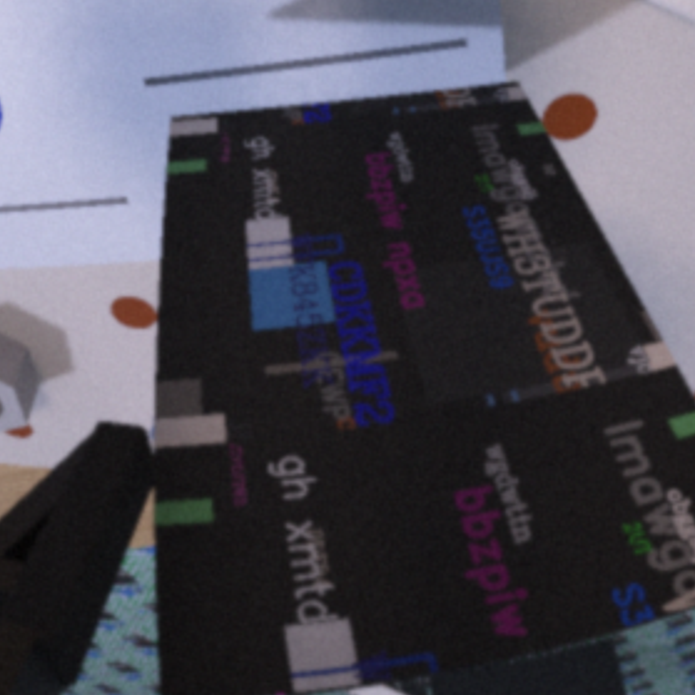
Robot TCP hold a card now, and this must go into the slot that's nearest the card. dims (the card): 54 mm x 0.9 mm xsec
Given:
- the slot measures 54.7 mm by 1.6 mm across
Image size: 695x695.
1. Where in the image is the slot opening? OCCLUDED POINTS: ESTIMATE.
[302, 63]
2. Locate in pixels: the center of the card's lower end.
[347, 101]
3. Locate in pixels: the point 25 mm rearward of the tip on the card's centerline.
[371, 205]
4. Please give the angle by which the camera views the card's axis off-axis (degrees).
34
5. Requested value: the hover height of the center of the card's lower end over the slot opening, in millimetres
11.8
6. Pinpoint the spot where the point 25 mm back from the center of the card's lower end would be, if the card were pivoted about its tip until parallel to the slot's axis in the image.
[347, 205]
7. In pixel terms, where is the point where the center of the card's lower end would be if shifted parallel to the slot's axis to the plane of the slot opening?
[347, 62]
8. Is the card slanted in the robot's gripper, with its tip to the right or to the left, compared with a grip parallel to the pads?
Left
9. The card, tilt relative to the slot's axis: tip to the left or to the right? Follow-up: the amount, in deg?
7 degrees left
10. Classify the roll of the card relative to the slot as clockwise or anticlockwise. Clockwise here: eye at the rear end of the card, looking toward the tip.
Clockwise
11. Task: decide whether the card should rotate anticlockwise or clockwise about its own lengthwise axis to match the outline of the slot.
Anticlockwise
